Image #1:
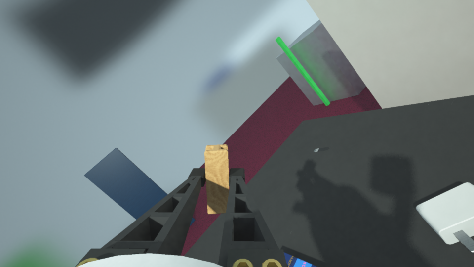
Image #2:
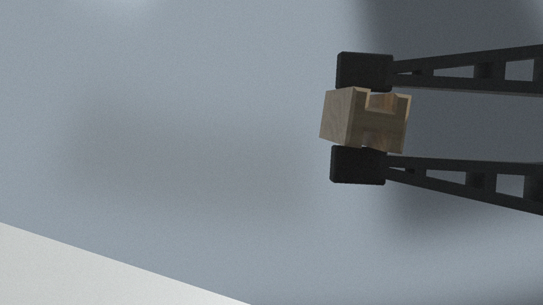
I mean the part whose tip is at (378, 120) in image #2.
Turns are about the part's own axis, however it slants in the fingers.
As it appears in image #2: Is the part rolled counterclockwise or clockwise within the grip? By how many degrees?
clockwise, 5 deg
